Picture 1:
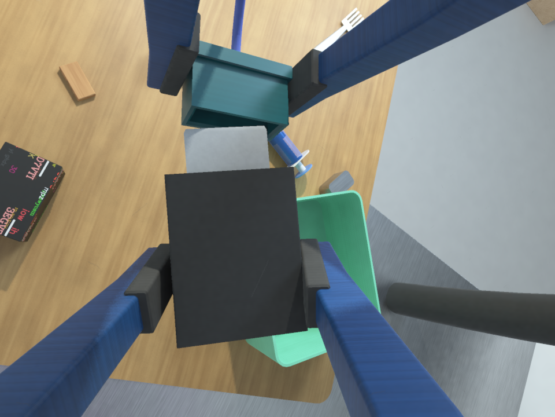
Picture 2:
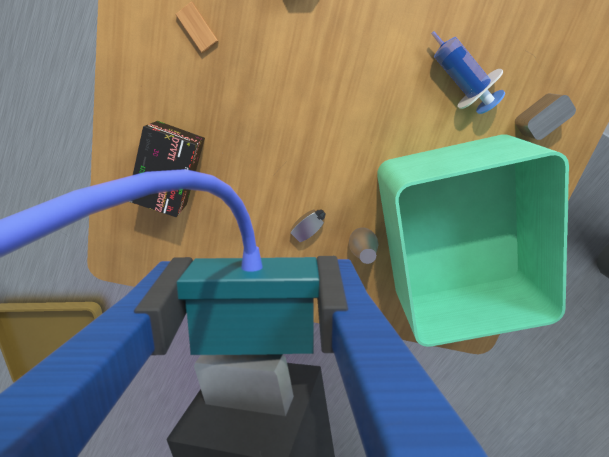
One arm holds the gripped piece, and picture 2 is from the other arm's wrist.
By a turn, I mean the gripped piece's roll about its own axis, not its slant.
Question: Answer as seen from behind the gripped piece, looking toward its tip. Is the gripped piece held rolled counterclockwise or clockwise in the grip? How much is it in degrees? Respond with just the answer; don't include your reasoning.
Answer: Clockwise, 9°

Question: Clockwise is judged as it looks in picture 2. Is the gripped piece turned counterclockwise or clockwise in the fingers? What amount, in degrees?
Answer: Counterclockwise, 9°
